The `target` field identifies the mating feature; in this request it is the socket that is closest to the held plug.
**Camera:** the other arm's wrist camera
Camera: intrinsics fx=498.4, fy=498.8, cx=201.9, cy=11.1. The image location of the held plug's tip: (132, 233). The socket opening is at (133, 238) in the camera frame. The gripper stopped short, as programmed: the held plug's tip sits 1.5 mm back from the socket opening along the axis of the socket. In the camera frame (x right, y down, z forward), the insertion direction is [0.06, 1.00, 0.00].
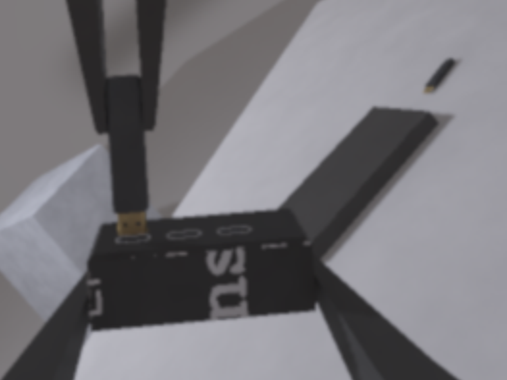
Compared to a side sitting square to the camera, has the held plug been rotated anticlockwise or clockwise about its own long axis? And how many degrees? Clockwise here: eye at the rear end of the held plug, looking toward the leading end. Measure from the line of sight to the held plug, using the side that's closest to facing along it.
Hard to tell from this view: probably between 33.0° clockwise and 1.0° clockwise. A closer look or another angle would help.
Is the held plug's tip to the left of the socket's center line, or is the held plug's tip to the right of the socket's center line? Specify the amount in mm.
0.0 mm
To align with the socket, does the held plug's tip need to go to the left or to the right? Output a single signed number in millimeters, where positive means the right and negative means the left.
0.0
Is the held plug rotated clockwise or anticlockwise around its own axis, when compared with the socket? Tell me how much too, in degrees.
Unclear from this view: somewhere between 22.0° clockwise and 10.0° anticlockwise. A closer look or another angle would help.
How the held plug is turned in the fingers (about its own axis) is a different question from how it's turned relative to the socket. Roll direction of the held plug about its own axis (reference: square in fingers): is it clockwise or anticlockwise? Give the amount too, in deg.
Hard to tell from this view: somewhere between 4.0° clockwise and 27.0° anticlockwise. A closer look or another angle would help.
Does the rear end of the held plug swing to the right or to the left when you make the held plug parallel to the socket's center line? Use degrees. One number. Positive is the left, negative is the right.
0.0
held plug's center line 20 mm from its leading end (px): (128, 164)
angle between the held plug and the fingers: 0.0°
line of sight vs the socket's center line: 66.1°
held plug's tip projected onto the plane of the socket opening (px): (133, 238)
